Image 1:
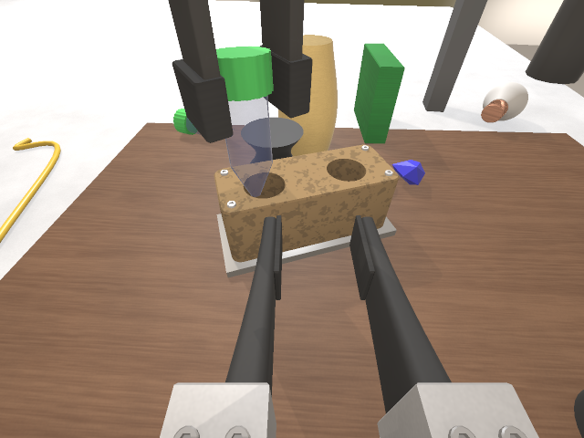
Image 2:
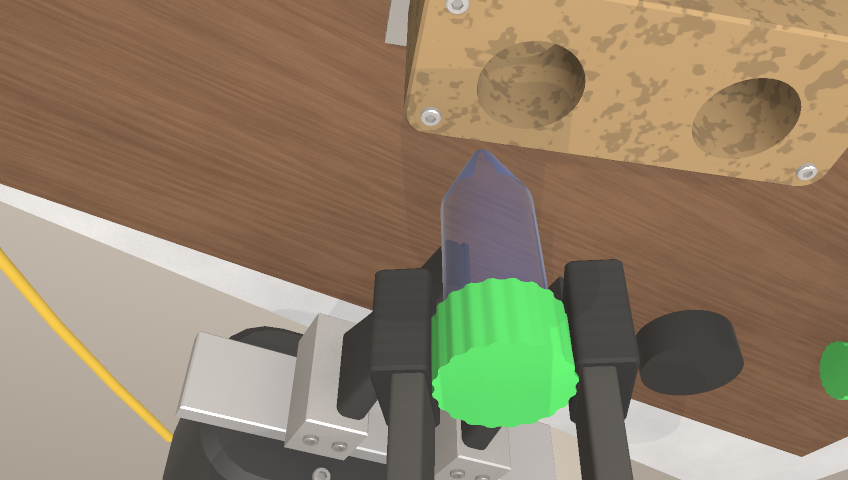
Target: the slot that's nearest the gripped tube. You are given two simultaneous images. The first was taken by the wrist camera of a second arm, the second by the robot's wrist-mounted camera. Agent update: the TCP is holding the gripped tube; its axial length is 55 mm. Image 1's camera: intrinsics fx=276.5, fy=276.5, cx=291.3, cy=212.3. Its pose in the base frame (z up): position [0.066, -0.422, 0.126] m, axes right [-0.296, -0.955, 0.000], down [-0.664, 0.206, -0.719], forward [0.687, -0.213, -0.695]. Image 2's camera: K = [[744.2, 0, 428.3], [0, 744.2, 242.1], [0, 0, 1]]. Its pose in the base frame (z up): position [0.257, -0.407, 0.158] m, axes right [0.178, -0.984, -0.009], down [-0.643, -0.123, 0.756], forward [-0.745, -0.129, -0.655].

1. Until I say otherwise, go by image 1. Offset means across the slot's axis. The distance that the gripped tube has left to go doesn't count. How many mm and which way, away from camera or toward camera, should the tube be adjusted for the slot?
14.6 mm away from the camera.
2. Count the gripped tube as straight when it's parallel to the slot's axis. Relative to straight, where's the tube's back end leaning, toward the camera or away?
It's leaning away from the camera.
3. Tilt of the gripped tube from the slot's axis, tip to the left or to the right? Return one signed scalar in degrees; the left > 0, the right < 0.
-1
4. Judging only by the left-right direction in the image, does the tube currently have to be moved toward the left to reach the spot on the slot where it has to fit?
No
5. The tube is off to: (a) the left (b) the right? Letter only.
a
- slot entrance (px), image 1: (264, 184)
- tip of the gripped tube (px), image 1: (255, 194)
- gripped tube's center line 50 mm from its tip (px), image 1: (239, 68)
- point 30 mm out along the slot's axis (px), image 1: (259, 128)
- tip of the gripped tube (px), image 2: (481, 158)
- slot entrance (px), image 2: (530, 87)
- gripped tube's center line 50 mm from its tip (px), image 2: (502, 361)
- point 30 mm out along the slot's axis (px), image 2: (545, 199)
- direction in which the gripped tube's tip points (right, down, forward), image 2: [-0.01, -0.69, 0.72]
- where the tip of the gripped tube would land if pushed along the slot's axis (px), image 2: (480, 135)
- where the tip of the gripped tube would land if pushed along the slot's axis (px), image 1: (257, 205)
